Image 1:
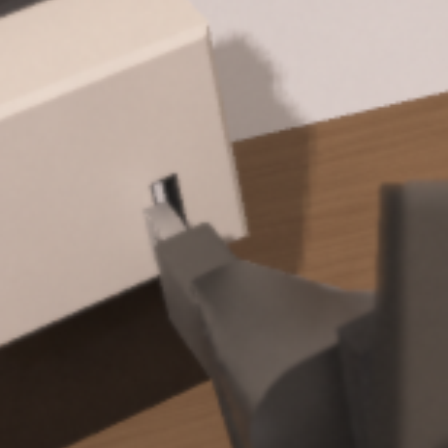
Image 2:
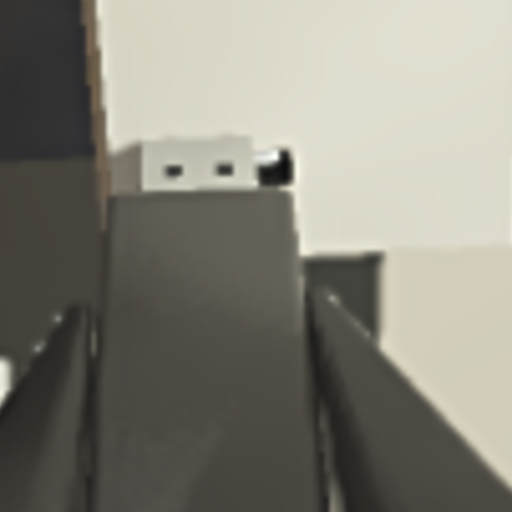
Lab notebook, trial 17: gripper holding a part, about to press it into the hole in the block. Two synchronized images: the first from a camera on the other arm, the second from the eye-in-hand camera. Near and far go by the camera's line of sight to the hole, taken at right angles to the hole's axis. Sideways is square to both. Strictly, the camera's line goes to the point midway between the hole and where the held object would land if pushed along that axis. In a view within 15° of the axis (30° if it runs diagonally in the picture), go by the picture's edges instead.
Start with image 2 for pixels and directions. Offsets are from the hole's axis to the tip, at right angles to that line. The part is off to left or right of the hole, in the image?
Left

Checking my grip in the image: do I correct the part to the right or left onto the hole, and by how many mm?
Right, 3.8 mm

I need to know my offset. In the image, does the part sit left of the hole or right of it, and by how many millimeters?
Left of it, 3.8 mm

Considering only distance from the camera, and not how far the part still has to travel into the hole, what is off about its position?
It is too close to the camera

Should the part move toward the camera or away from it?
away

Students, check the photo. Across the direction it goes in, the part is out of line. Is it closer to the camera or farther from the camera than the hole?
Closer
